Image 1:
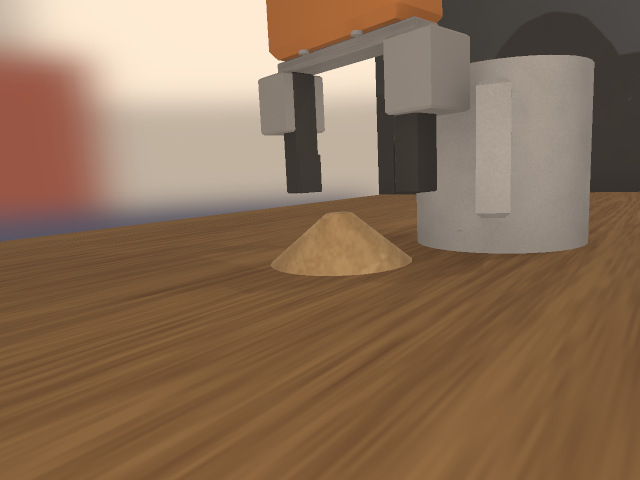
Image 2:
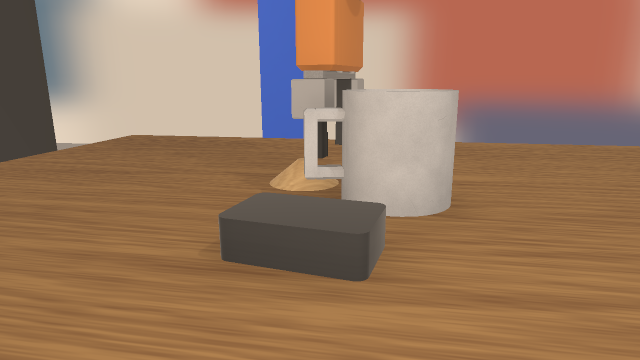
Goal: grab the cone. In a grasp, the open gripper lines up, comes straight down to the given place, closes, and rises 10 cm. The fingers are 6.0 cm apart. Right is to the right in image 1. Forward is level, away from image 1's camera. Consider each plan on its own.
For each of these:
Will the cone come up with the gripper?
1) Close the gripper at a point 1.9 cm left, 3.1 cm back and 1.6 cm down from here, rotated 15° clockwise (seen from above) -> No
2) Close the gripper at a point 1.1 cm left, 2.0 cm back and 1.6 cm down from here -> No
